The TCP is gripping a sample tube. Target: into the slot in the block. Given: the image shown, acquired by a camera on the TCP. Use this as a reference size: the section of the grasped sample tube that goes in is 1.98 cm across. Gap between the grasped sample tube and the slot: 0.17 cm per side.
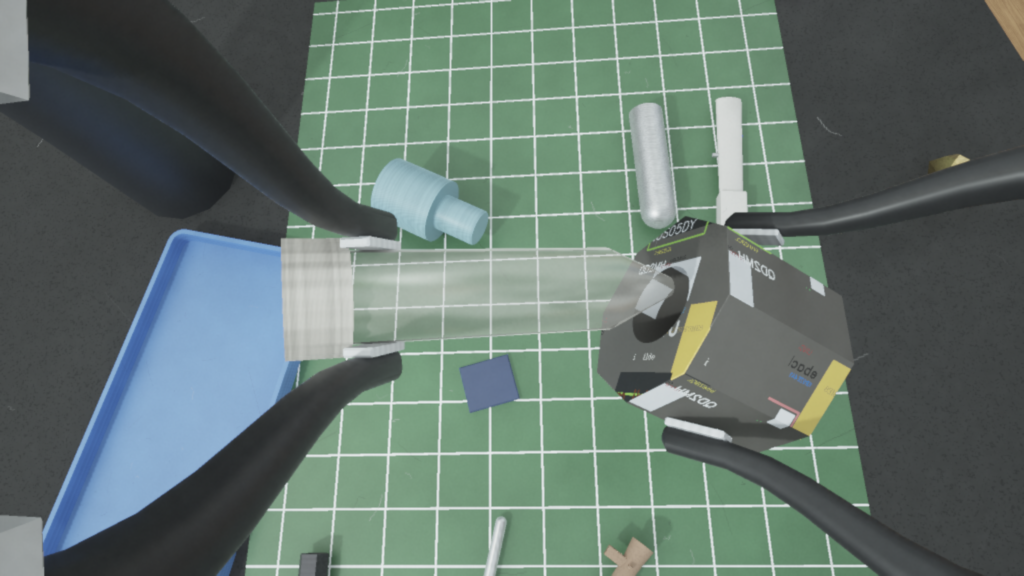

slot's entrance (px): (659, 304)
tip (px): (668, 286)
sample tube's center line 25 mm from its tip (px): (578, 289)
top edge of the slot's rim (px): (680, 267)
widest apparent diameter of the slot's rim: 85 px
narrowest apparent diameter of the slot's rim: 44 px
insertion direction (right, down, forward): [0.85, 0.42, 0.31]
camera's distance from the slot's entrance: 17.4 cm
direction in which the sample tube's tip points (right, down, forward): [0.94, -0.03, 0.34]
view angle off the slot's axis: 59°
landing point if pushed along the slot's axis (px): (690, 298)
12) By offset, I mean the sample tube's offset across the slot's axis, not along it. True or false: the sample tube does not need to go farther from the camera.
False
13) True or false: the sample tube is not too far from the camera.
True
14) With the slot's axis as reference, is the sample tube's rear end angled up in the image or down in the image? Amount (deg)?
26° down
